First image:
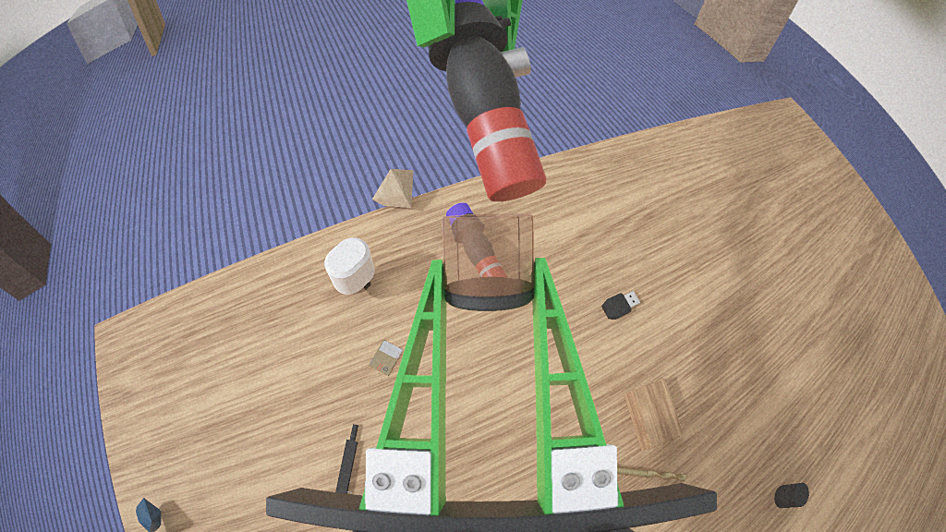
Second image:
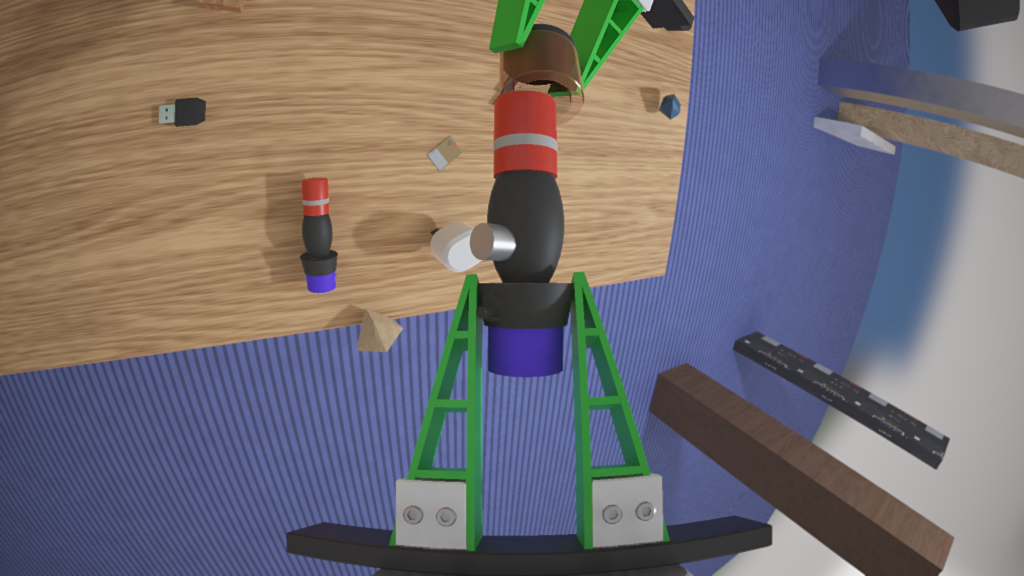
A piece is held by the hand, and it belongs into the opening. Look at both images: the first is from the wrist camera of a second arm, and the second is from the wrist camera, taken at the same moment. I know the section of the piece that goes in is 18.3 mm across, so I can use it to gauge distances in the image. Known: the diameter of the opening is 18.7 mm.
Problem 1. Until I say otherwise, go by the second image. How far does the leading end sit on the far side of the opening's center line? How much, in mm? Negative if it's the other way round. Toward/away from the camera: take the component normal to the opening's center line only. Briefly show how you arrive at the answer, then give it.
The second image: leading end at [524, 102], opening at [542, 101]
The first image: leading end at [518, 190], opening at [487, 215]
Let g be the gap along the axis, d the offset away from the second image's camera, and s the offset to the right in the second image
s ≈ -5.2 mm
In the second image it looks -0.2 mm out along the axis: 0.71 g + 0.7 d + 0.02 s = -0.2
In the first image it looks 7.1 mm out along the axis: 1.0 g + 0.03 d - 0.03 s = 7.1
Solving: g = 7.2 mm, d = -7.4 mm
So: -7.4
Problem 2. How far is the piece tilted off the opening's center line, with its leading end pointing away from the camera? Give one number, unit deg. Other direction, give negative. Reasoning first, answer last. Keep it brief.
If it were straight, the piece would be seen about 46° from end-on
It's seen about 67° from end-on
Its rear end leans 67 - 46 = 21° away from the camera, so its leading end points towards the camera
So: -21
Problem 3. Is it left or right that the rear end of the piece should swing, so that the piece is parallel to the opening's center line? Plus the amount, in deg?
Right, 2 degrees
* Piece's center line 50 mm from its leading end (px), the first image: [471, 55]
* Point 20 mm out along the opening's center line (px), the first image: [485, 148]
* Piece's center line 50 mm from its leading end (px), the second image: [525, 271]
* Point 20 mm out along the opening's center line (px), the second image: [545, 150]
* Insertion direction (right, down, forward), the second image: [-0.01, -0.93, 0.36]
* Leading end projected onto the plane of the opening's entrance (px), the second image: [524, 85]
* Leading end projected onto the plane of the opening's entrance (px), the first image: [518, 215]
